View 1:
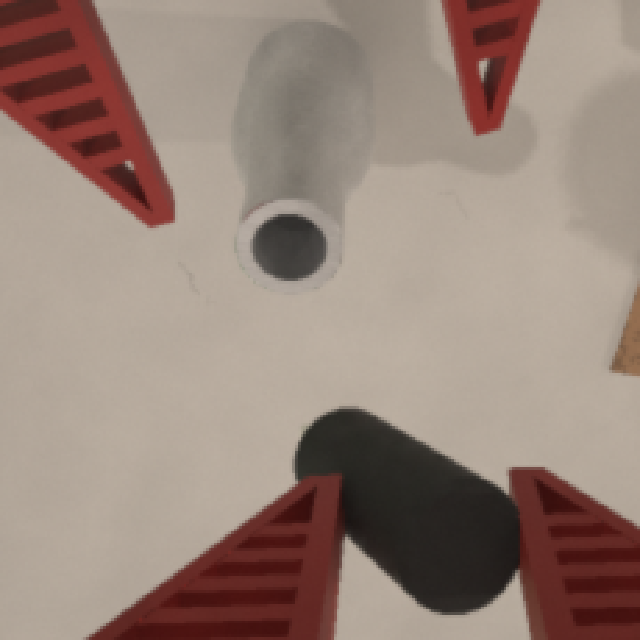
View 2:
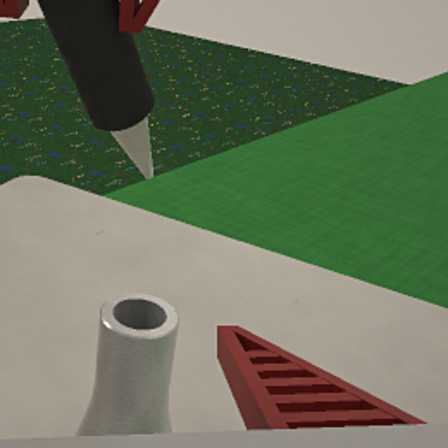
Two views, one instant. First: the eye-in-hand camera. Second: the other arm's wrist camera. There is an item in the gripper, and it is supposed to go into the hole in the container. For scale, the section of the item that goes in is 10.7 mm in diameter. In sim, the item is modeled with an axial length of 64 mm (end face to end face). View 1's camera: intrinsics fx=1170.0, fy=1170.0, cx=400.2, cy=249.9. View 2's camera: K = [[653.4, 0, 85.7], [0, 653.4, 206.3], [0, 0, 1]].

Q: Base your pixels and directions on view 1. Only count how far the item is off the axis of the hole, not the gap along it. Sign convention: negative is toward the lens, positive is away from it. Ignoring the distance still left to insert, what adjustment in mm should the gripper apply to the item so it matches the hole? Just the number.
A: -18.3
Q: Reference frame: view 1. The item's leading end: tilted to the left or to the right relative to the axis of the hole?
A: left
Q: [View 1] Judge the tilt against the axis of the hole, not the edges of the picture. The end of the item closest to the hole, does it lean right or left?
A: It leans left.
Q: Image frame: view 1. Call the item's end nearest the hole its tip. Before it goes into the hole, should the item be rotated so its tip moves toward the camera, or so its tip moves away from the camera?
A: It should be rotated so its tip moves toward the camera.
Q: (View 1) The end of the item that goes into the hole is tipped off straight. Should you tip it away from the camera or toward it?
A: toward
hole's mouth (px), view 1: [289, 247]
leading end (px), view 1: [305, 430]
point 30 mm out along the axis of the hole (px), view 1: [278, 335]
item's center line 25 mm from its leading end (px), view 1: [353, 466]
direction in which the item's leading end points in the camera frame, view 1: [-0.35, -0.06, 0.94]
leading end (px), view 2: [149, 176]
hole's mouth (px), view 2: [139, 313]
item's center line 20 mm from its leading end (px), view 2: [124, 114]
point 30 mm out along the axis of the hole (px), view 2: [152, 201]
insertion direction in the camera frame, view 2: [-0.06, 0.90, 0.43]
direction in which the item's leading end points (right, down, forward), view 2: [0.35, 0.69, 0.64]
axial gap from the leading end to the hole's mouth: 28.3 mm
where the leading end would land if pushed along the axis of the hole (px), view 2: [139, 273]
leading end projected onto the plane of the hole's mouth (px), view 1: [311, 339]
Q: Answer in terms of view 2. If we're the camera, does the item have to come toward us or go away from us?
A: toward us
